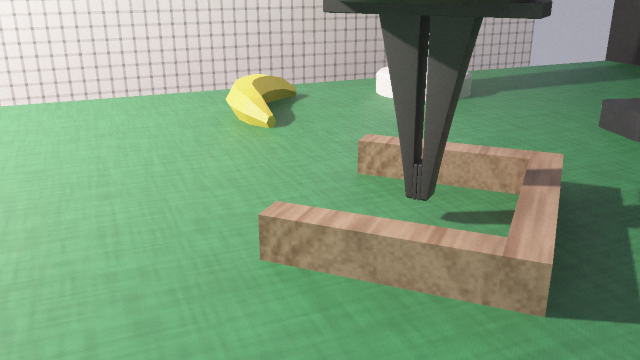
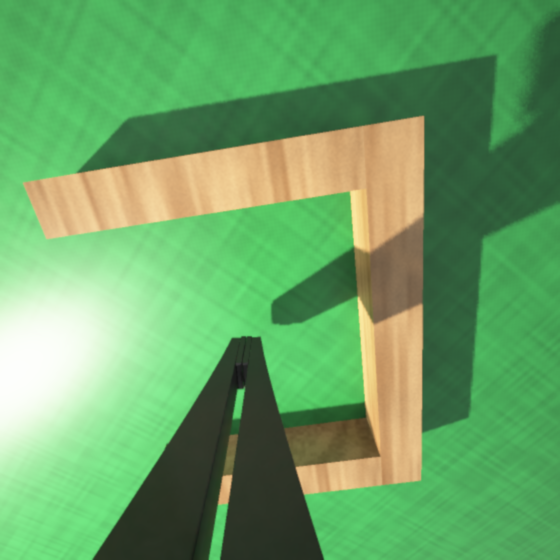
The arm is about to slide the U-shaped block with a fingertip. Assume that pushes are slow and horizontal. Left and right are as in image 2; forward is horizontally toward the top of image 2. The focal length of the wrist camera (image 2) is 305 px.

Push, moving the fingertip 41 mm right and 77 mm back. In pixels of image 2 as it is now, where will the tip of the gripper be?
[346, 495]

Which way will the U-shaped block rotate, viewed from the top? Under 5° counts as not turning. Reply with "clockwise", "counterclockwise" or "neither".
counterclockwise
